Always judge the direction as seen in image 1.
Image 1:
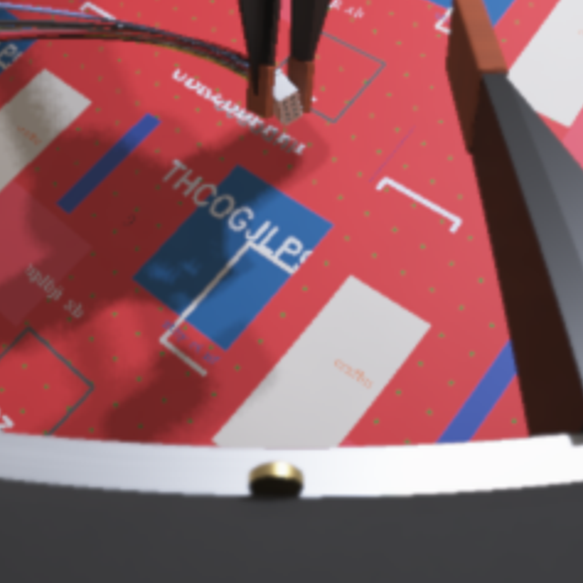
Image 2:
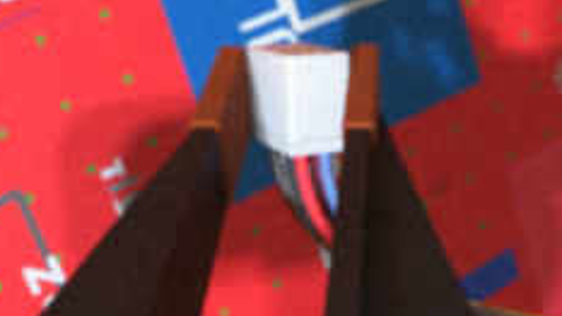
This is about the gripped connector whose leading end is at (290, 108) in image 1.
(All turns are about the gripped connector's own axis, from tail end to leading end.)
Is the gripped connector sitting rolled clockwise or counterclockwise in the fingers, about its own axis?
counterclockwise
